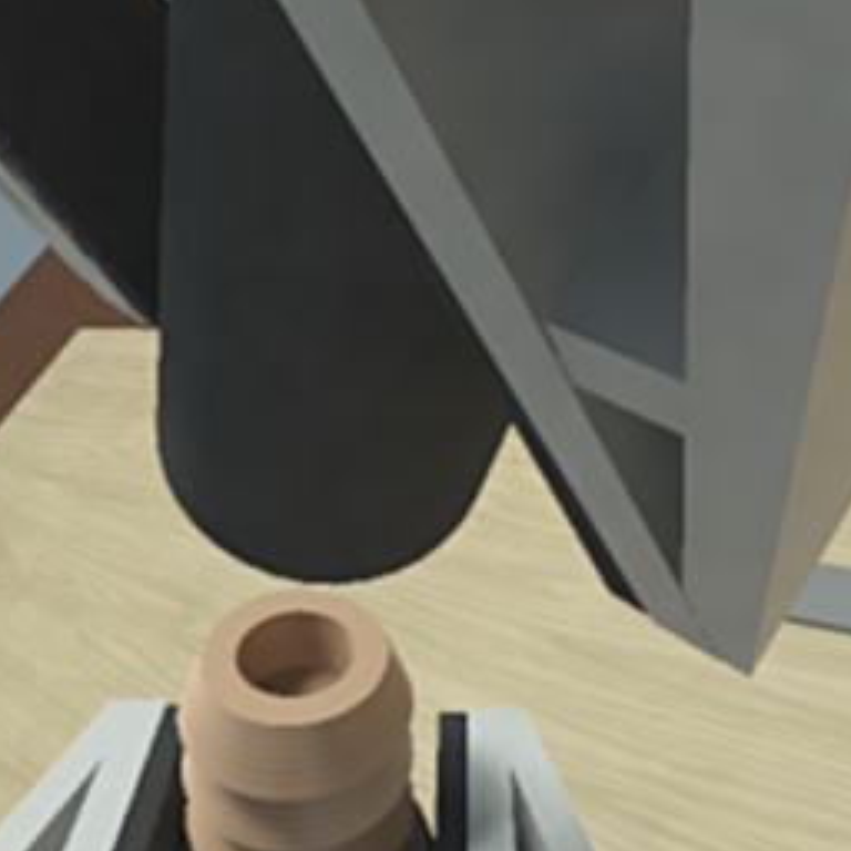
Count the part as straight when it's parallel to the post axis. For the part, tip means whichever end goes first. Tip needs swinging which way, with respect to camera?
Toward the camera.
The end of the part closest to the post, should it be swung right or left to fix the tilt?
It should be swung right.
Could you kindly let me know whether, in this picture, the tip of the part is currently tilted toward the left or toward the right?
The tip is tilted toward the left.
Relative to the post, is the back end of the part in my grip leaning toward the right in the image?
Yes
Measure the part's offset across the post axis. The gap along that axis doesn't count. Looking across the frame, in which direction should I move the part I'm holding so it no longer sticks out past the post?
To the left.
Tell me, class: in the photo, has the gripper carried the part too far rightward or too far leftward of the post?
It has carried it too far rightward.
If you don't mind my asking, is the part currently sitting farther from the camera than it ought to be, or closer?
closer
